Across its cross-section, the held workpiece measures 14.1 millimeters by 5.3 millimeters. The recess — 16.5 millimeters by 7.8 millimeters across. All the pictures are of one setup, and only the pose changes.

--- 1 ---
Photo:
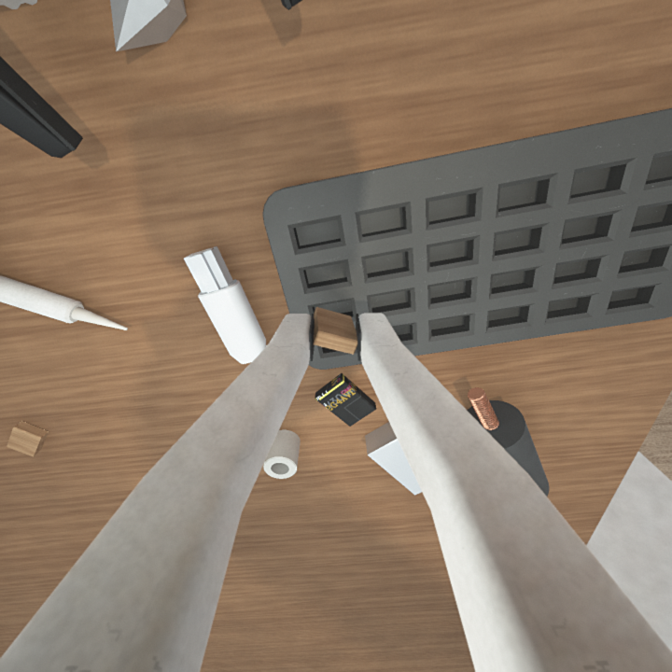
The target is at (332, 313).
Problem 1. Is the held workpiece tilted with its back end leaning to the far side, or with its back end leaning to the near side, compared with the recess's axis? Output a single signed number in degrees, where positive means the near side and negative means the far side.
1
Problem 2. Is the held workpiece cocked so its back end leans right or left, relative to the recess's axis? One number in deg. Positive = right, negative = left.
5
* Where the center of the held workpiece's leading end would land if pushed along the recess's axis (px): (331, 307)

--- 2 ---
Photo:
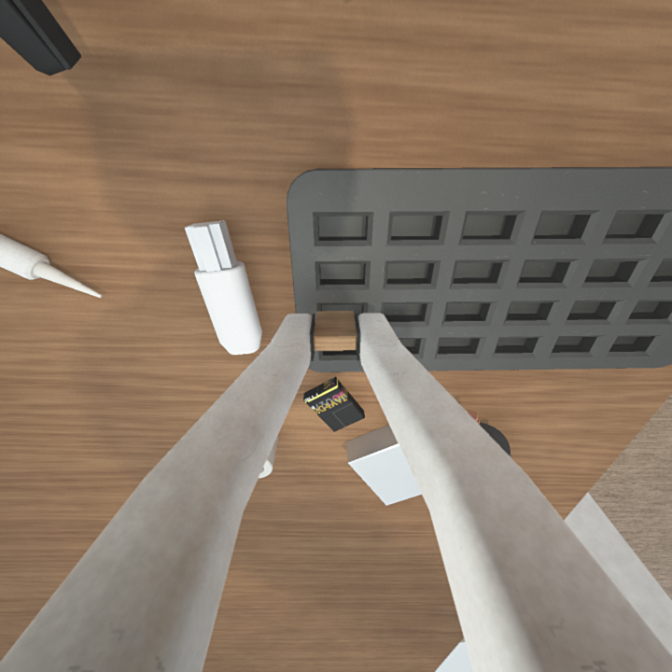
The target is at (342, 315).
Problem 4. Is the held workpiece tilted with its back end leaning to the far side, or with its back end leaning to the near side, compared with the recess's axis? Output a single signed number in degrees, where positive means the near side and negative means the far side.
2
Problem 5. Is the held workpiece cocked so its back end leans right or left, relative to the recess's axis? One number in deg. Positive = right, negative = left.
0
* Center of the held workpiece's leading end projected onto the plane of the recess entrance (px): (335, 316)

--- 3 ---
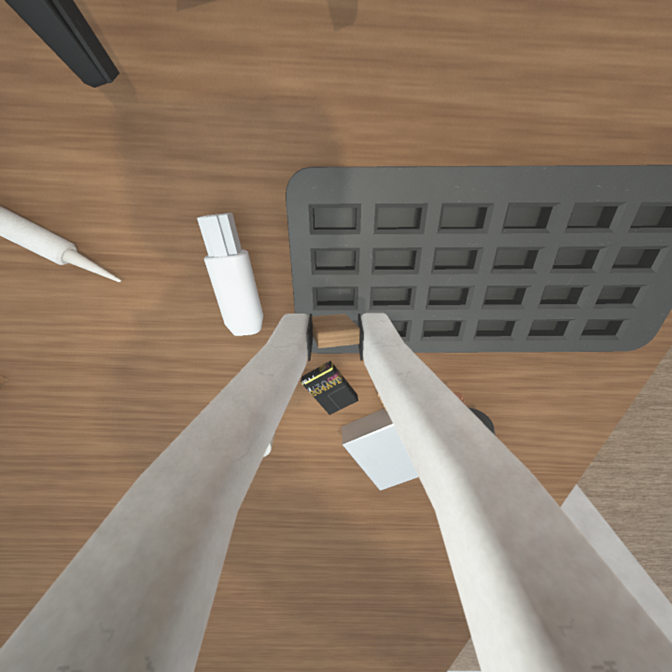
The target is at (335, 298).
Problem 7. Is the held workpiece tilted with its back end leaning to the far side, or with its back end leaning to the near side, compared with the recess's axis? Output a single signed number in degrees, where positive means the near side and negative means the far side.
10
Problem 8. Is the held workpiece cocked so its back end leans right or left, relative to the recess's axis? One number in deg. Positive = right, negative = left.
12
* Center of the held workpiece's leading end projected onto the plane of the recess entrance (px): (328, 305)

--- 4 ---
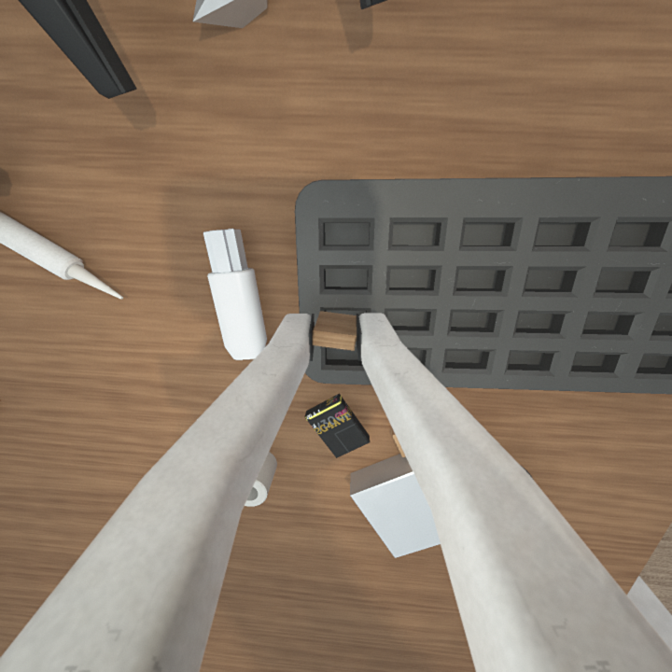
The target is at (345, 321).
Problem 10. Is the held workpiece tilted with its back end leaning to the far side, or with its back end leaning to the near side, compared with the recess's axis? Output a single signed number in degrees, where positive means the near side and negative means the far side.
-3
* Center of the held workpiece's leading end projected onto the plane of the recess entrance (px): (337, 319)

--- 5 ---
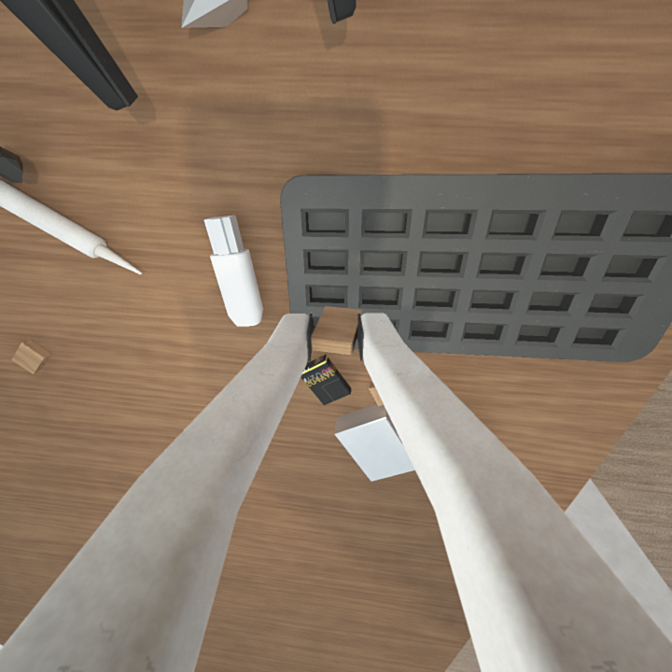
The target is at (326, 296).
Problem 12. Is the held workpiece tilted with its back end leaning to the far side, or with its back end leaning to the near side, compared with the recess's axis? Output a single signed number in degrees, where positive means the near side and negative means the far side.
-10
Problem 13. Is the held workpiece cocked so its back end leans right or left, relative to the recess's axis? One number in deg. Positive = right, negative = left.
-5
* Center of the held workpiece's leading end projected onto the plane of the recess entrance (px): (347, 291)

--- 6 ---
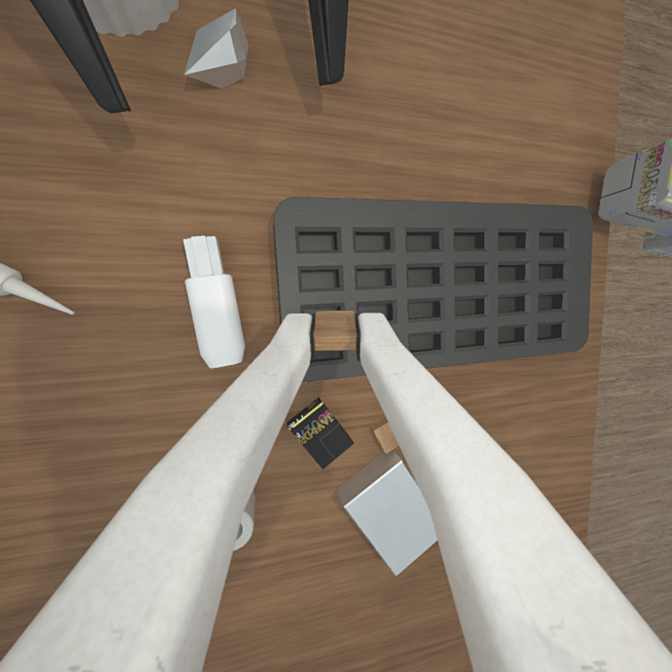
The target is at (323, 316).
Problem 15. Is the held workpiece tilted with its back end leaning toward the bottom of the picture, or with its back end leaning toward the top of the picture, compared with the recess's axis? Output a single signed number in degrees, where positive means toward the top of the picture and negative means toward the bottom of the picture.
-24
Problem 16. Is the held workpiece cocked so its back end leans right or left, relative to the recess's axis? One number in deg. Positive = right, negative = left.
-12
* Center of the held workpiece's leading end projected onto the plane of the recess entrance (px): (328, 316)

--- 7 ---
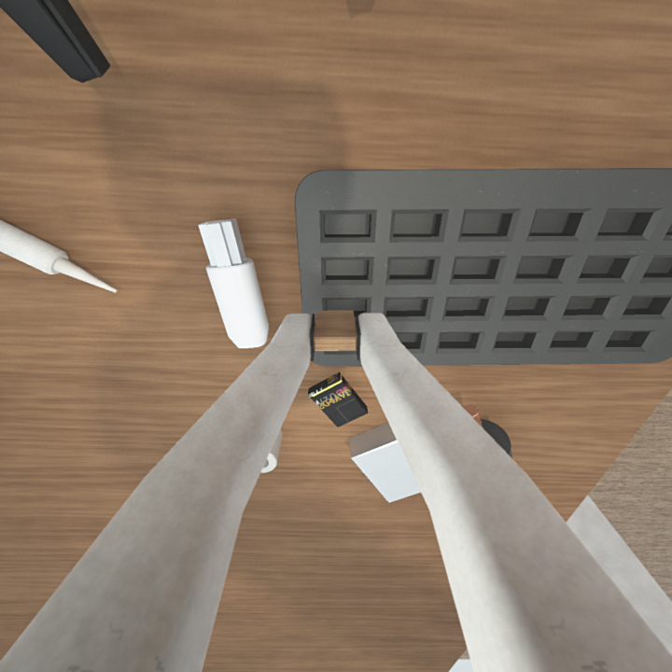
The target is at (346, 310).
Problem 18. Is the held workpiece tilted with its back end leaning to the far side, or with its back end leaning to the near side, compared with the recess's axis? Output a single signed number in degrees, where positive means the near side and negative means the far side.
-1
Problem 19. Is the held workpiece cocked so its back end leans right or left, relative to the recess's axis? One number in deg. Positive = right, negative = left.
0
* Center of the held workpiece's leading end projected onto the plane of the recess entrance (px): (334, 310)

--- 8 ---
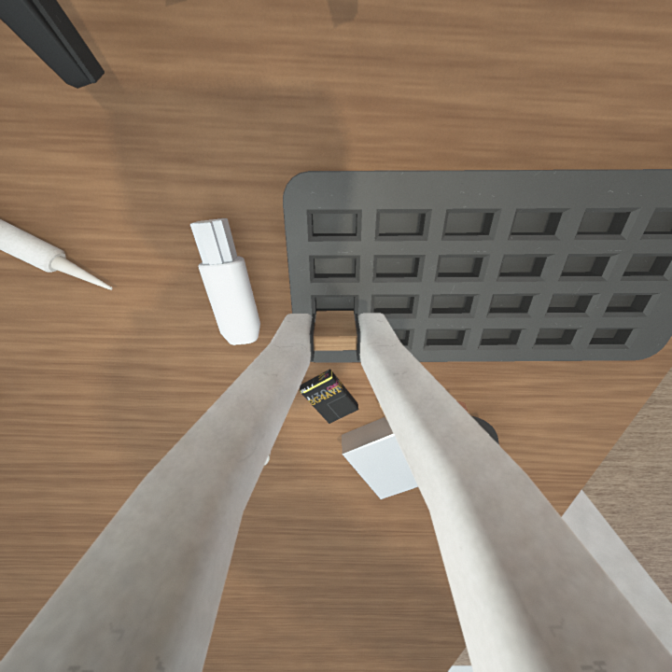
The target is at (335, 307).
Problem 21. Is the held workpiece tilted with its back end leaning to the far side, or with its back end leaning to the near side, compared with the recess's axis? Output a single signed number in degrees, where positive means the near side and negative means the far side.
0
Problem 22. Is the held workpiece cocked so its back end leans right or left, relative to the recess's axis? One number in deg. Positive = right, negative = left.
0
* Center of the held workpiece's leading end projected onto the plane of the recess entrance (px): (335, 307)
